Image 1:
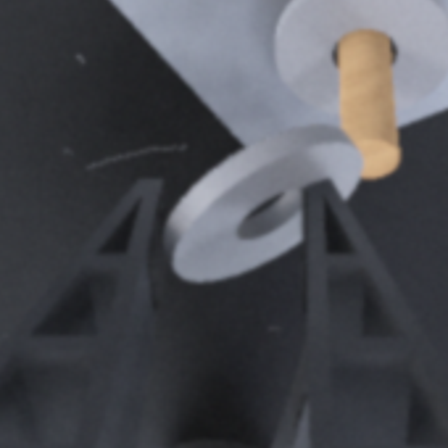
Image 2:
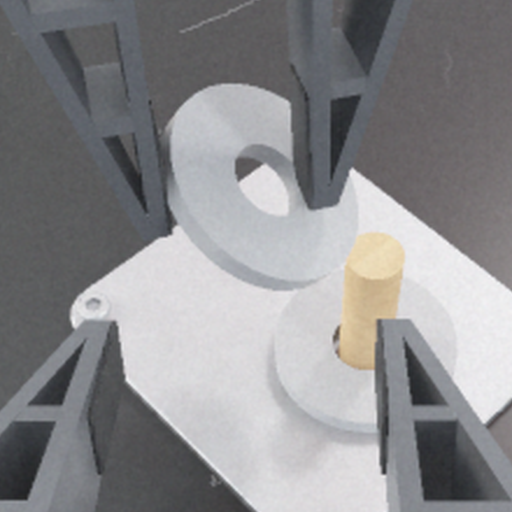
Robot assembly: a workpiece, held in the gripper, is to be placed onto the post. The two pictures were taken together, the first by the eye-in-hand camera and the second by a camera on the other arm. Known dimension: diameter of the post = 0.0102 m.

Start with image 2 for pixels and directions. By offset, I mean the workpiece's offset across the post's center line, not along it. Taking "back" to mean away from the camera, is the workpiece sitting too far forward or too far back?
too far back

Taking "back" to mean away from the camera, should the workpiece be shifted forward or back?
forward

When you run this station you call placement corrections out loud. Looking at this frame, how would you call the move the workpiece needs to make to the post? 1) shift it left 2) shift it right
2

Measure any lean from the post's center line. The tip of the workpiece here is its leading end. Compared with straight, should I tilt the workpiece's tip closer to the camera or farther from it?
Closer to the camera.

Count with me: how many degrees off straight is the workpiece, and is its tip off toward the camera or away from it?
4 degrees, away from the camera.

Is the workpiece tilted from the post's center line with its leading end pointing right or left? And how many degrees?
Left, 34°
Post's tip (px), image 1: (370, 159)
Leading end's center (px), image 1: (258, 196)
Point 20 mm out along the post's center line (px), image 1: (375, 249)
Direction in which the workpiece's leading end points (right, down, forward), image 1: [-0.50, -0.76, 0.41]
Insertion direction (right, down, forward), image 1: [0.03, -0.76, 0.65]
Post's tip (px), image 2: (375, 255)
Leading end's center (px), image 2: (255, 191)
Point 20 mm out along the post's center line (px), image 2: (384, 178)
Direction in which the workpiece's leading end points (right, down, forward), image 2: [-0.55, 0.39, 0.74]
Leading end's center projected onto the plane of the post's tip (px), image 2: (258, 245)
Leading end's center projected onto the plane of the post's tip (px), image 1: (261, 133)

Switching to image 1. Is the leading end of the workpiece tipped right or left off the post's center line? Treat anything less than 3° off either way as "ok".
Left

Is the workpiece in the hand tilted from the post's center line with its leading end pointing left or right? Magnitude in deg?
Left, 31°

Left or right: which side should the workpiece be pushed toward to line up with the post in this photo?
right

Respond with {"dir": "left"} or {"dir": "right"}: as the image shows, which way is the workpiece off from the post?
{"dir": "left"}

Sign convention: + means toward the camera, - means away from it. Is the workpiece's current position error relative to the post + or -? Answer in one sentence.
The error is +.

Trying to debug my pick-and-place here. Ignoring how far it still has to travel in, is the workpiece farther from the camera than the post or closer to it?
Closer

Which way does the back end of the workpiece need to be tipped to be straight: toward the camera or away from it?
The back end needs to be tipped toward the camera.

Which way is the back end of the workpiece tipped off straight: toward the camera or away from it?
The back end is tipped away from the camera.
